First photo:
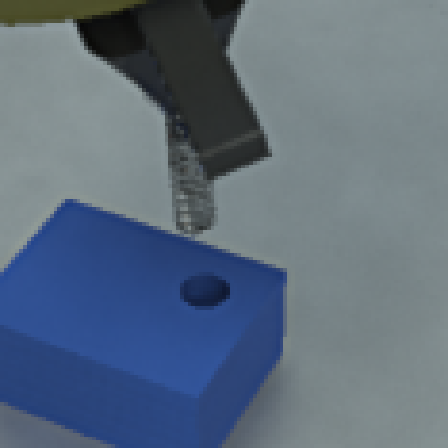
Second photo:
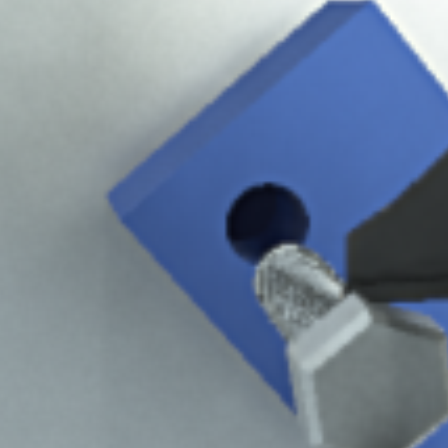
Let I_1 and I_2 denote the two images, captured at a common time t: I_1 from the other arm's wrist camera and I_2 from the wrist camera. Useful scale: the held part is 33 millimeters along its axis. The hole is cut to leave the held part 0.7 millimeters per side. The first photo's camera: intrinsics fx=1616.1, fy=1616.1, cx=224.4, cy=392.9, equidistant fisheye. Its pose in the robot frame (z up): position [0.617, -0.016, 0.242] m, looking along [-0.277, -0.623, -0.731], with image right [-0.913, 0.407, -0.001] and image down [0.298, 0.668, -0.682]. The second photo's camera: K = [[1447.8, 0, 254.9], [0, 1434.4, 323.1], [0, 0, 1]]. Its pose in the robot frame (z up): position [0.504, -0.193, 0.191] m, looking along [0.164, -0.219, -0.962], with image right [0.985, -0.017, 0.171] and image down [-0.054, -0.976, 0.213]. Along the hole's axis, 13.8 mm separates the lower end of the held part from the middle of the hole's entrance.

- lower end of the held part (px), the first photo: [196, 222]
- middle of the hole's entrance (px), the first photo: [204, 290]
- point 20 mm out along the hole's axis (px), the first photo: [203, 209]
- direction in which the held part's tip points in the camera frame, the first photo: [0.07, 0.74, 0.67]
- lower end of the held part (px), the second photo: [290, 280]
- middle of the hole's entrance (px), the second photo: [267, 225]
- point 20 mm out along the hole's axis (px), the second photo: [304, 255]
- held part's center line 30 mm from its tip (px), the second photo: [372, 381]
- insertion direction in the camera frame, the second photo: [-0.17, -0.21, 0.96]
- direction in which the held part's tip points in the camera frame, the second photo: [-0.20, -0.31, 0.93]
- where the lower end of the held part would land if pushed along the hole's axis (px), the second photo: [266, 257]
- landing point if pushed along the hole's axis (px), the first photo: [197, 278]
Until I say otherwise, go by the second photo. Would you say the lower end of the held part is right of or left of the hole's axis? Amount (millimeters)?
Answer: left, 0.1 mm
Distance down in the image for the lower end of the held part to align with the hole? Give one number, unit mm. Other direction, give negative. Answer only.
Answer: -3.7
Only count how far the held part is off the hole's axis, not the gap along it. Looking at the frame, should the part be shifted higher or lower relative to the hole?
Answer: Higher
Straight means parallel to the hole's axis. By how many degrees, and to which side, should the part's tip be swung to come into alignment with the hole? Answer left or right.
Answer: 2 degrees, right
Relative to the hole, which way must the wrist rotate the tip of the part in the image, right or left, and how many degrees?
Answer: Right, 2 degrees
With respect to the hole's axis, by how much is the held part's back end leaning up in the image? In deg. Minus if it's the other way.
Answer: -6
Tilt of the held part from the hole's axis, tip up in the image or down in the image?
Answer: up
